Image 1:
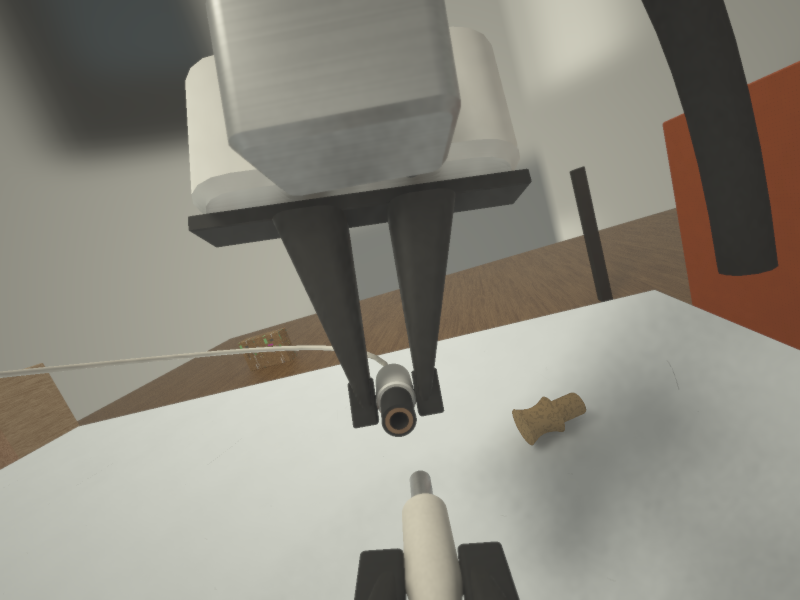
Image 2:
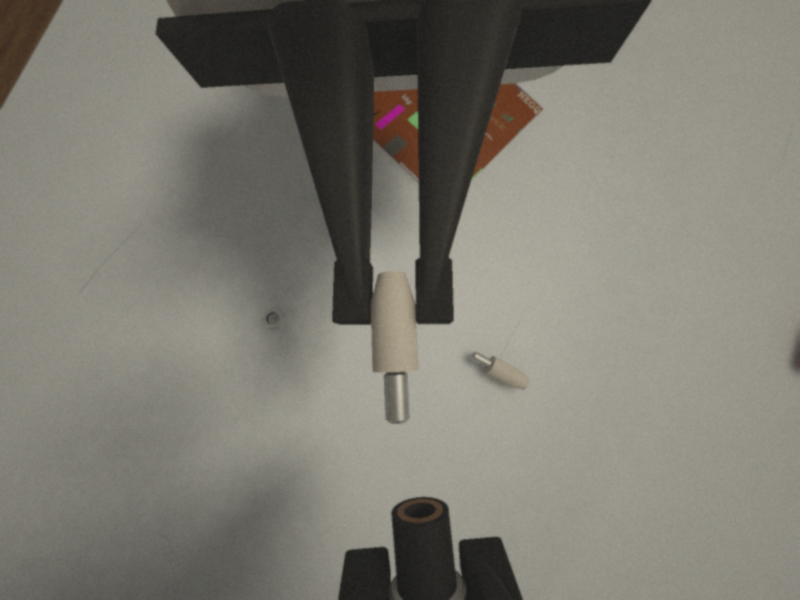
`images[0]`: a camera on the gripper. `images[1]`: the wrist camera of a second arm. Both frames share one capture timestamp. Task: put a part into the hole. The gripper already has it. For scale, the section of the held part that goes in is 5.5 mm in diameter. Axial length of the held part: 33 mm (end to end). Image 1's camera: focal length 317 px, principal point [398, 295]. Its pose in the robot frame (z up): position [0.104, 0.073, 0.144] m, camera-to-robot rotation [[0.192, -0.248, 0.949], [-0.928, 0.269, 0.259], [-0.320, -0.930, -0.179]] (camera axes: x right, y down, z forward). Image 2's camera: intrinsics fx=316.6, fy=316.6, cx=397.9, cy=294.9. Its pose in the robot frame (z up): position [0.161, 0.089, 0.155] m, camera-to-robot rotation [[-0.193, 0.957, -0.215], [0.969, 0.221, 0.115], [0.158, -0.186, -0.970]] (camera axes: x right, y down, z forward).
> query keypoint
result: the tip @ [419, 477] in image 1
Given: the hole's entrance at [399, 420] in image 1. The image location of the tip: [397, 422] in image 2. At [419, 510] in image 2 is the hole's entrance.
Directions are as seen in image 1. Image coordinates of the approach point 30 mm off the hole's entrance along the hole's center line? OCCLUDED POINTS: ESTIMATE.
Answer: [410, 499]

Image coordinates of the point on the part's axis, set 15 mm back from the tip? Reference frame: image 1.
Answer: [426, 529]

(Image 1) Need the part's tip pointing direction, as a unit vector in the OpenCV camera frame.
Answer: [-0.03, -0.19, 0.98]

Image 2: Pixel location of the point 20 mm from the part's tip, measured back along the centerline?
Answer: [394, 331]

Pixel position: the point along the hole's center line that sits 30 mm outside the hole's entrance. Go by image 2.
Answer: [404, 347]

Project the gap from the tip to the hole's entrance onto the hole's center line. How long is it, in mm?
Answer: 14.0 mm

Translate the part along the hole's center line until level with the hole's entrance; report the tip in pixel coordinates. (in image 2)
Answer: [403, 491]

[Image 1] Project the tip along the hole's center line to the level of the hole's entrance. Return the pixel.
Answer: [413, 444]

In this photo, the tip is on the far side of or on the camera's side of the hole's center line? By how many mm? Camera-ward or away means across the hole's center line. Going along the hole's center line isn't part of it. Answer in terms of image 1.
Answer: 8.7 mm to the far side

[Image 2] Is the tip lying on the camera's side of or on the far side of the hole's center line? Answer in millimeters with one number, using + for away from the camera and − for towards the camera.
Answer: 8.7
